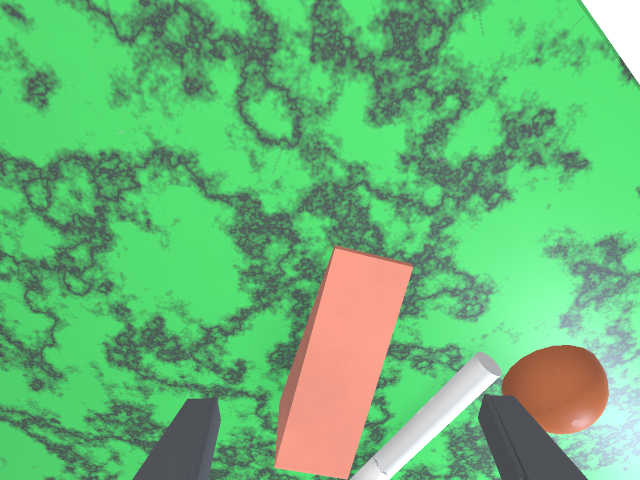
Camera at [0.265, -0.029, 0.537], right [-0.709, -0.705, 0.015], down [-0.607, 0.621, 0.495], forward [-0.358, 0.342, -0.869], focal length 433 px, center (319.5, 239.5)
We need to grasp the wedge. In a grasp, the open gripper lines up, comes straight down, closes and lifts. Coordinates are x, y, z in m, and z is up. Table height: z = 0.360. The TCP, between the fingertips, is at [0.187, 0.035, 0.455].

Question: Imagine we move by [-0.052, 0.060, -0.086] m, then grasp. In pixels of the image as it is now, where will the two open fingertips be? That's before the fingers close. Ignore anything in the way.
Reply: [256, 375] and [391, 373]

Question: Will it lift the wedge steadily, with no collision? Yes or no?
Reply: Yes
